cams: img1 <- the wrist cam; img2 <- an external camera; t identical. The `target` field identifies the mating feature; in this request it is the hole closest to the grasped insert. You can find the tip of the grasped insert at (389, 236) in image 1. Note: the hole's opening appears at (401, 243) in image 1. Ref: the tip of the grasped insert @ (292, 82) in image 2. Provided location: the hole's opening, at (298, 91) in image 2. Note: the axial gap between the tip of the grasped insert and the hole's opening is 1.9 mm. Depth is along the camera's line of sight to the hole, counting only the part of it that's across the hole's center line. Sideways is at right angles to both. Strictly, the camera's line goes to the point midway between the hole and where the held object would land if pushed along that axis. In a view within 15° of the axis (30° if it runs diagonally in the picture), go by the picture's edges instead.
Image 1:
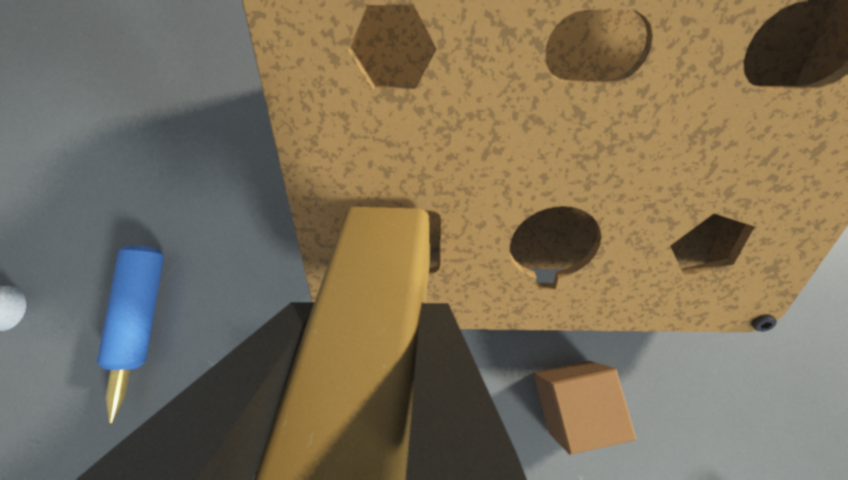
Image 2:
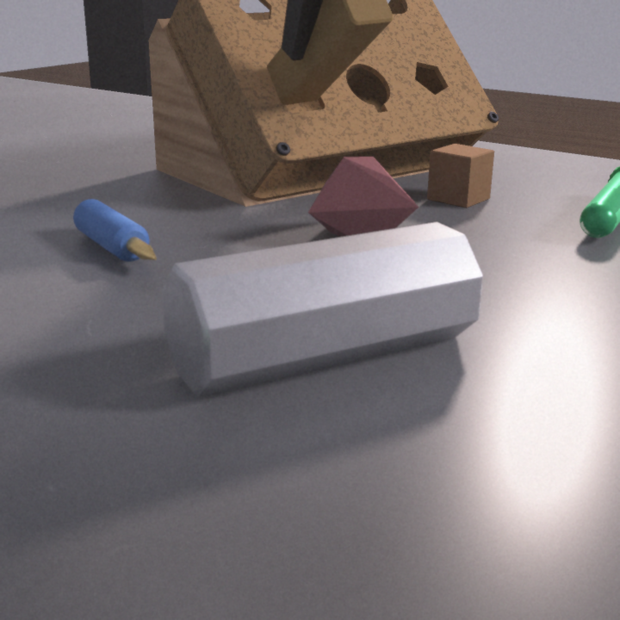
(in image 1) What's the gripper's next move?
Tilt the grasped insert's back end 9° nearer to the camera, pivoting on its tip. Shift the grasped insert 3 mm to the right and 3 mm further from the camera. Then slide it straight in.

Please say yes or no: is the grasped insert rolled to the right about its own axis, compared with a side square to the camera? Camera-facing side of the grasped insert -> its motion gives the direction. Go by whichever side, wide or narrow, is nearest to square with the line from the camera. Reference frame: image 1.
no
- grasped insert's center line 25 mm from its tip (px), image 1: (373, 316)
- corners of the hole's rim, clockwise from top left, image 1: (359, 210), (441, 210), (440, 273), (366, 273)
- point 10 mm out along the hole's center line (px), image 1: (399, 267)
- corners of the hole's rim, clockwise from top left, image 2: (270, 74), (307, 71), (327, 108), (289, 113)
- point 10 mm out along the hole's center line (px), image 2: (308, 77)
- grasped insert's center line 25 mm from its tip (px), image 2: (318, 52)
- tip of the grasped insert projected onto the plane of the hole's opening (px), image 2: (290, 85)
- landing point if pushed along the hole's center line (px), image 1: (390, 232)

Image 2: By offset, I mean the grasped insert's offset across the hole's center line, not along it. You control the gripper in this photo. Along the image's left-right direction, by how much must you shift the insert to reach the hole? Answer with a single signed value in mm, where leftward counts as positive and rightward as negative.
-5 mm

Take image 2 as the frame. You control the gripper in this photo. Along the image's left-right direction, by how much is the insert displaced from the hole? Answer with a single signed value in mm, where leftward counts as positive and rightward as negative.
+5 mm
